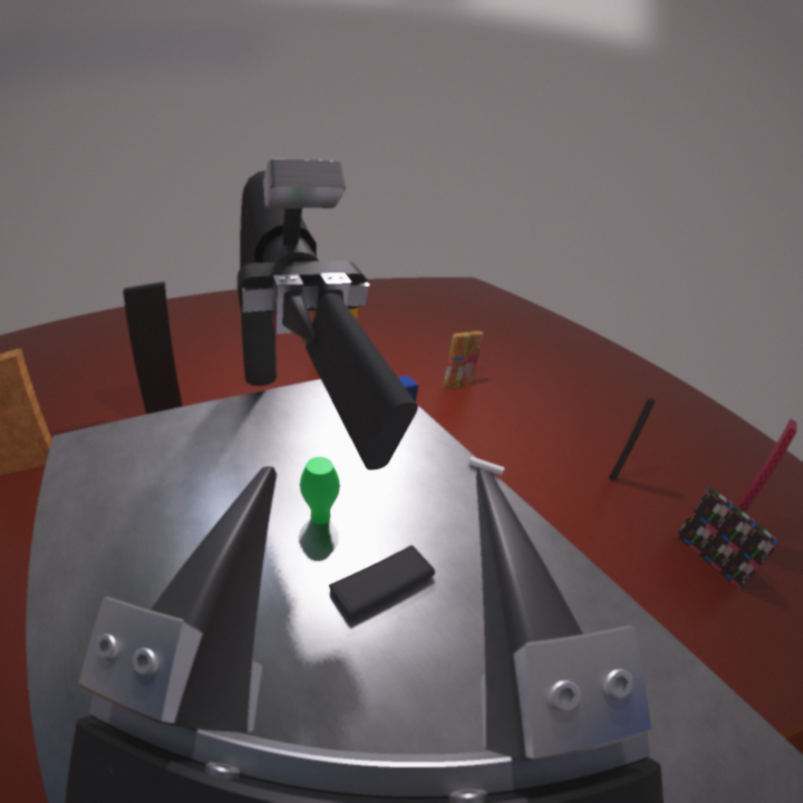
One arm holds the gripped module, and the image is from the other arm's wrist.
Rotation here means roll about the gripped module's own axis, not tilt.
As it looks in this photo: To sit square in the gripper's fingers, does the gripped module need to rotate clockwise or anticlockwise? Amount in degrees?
12° anticlockwise
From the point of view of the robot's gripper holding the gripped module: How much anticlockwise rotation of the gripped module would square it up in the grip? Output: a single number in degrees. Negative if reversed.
-12
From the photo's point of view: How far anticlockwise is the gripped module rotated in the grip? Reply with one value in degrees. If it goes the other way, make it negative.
-12
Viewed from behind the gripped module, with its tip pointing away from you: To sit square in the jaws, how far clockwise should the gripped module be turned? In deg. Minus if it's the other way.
12
